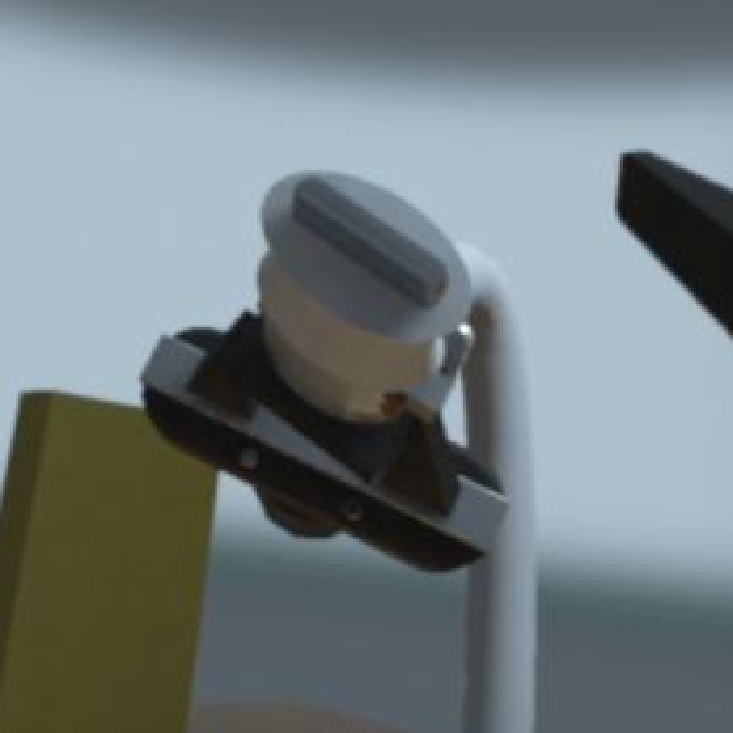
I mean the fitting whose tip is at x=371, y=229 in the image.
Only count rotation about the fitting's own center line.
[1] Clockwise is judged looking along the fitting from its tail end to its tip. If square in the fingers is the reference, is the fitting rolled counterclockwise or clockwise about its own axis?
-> Counterclockwise
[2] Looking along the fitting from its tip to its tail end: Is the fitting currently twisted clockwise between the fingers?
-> Yes
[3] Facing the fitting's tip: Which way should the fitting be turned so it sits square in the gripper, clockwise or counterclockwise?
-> Counterclockwise
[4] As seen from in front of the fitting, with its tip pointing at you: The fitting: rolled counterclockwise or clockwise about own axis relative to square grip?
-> Clockwise
